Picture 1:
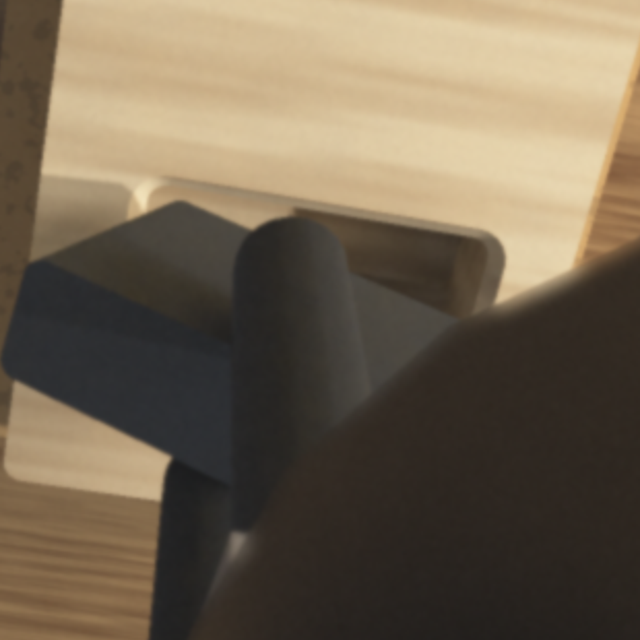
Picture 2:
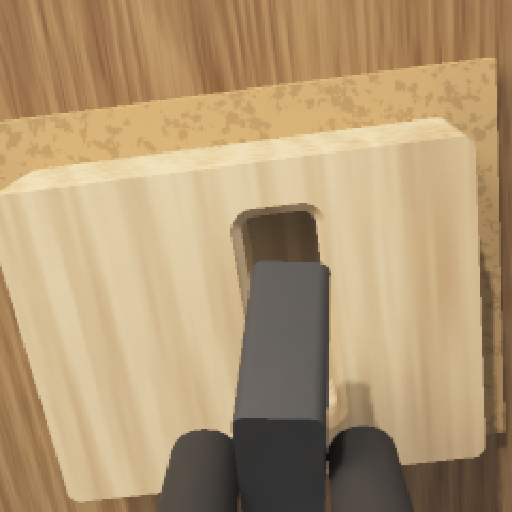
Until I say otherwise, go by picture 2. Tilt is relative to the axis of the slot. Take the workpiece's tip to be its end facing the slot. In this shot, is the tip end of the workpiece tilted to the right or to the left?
It's tilted to the right.
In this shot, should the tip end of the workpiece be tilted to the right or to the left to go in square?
It should be tilted to the left.
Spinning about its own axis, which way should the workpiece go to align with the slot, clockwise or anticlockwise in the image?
It should go anticlockwise.
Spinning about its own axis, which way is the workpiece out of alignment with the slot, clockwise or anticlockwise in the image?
It's out clockwise.
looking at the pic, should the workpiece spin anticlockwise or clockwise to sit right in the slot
anticlockwise
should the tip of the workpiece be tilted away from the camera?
yes
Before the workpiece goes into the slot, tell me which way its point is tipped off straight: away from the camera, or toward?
Toward
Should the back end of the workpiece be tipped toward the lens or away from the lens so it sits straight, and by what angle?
Toward the lens, 23°
